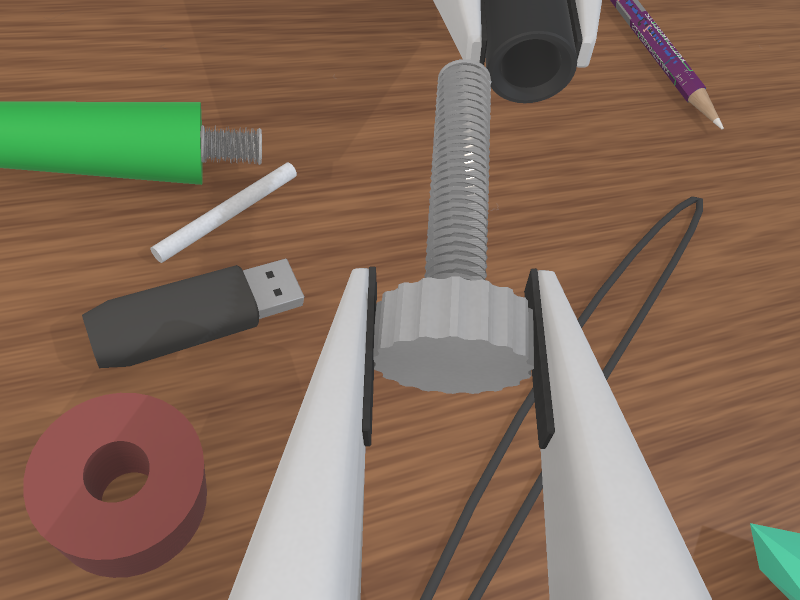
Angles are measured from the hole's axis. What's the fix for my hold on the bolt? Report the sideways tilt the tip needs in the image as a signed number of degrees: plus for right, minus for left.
-4°
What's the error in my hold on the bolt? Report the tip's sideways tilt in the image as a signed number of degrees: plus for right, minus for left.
4°
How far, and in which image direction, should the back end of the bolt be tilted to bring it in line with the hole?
4° to the right
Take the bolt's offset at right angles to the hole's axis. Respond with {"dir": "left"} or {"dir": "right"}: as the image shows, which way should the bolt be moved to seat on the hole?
{"dir": "right"}
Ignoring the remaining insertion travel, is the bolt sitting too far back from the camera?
No.
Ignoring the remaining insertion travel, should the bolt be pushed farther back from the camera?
Yes.
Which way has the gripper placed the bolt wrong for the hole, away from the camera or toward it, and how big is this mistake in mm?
Toward the camera, 3.1 mm.
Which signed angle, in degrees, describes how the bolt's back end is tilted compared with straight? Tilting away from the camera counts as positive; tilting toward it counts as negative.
+4°
